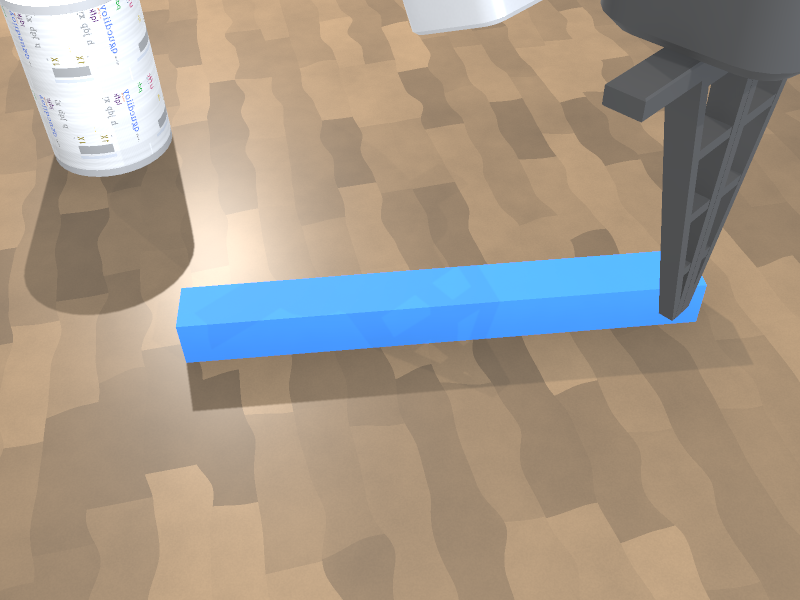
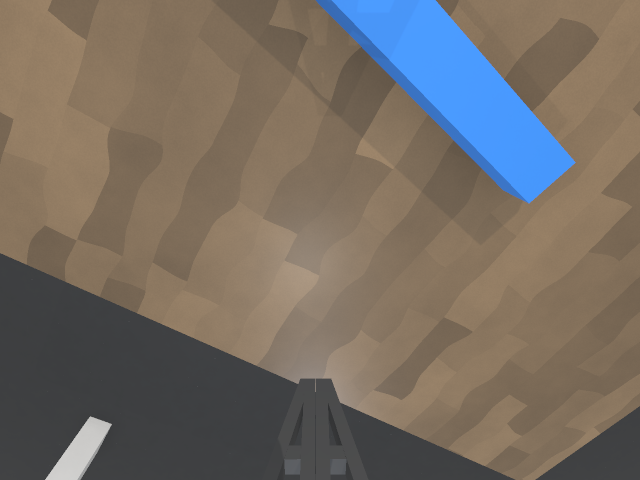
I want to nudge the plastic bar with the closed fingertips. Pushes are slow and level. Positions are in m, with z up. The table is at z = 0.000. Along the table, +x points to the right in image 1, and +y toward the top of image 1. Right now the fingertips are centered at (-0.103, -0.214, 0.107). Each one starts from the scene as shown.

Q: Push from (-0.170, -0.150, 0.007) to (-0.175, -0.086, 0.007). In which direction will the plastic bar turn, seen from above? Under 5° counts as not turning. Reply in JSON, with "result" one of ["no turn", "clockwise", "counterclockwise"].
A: {"result": "counterclockwise"}

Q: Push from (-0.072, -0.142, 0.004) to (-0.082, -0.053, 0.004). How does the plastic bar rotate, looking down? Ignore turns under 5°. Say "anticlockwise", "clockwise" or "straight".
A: anticlockwise

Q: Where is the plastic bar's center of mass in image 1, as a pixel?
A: (441, 305)
